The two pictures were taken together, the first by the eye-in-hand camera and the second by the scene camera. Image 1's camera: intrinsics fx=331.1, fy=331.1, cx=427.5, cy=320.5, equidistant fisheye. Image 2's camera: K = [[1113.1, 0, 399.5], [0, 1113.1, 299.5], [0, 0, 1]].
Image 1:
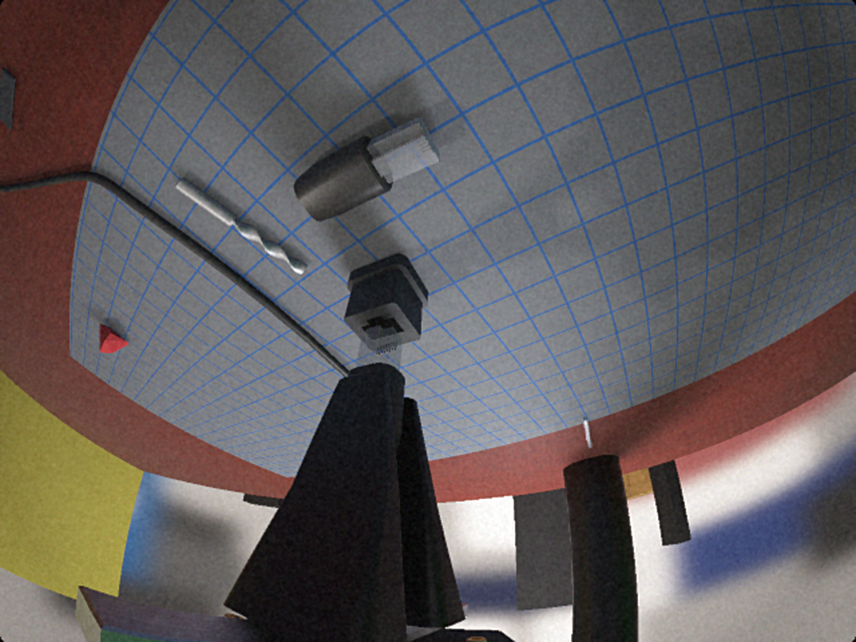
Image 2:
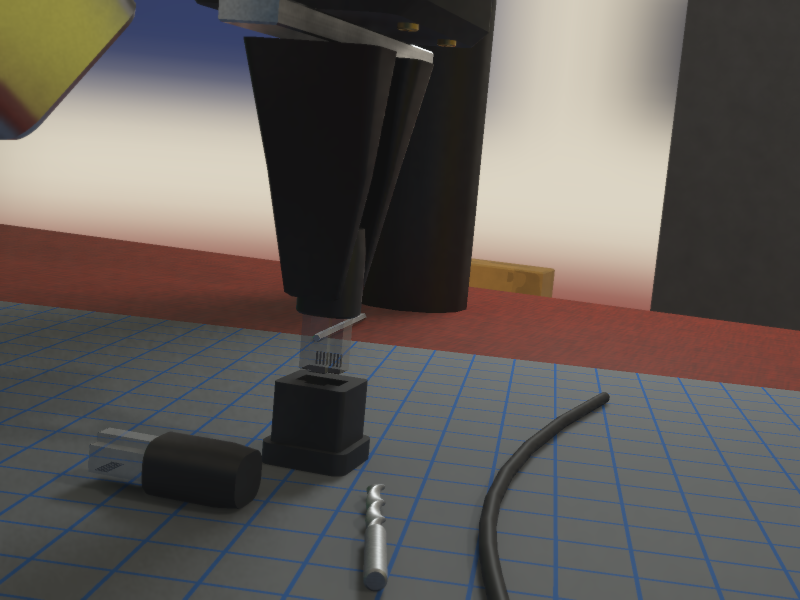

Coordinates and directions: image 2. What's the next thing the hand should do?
It's lined up and straight, so guide it straight in.
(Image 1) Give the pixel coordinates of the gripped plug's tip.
(382, 336)
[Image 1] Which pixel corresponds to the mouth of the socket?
(382, 329)
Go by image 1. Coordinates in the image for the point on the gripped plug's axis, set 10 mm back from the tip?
(378, 362)
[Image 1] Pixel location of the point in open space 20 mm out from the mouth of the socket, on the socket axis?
(375, 381)
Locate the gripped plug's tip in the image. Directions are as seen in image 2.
(323, 369)
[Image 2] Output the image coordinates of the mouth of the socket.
(322, 380)
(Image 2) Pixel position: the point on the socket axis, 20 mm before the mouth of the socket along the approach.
(328, 305)
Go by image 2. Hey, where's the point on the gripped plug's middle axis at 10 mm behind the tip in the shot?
(326, 332)
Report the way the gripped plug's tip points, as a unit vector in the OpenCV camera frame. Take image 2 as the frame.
[-0.09, 0.99, 0.14]
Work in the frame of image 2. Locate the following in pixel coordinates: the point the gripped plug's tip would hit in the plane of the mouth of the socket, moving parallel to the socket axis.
(322, 380)
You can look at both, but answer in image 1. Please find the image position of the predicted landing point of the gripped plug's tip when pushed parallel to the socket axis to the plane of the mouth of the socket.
(383, 329)
